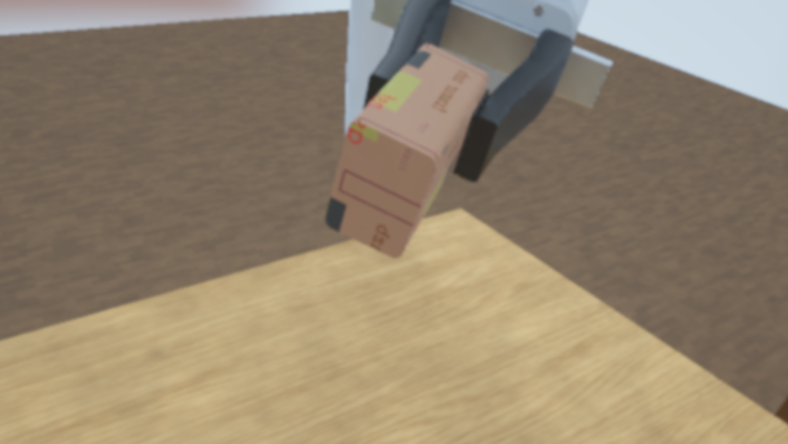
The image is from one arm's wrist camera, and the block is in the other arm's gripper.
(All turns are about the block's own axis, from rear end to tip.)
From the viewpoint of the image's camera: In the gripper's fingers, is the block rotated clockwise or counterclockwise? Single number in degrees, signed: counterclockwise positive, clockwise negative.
-4
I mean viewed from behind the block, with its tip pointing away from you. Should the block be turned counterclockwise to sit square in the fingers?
no
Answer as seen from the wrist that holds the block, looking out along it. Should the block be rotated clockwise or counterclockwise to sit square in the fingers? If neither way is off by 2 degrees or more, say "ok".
clockwise
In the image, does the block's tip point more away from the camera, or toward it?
toward
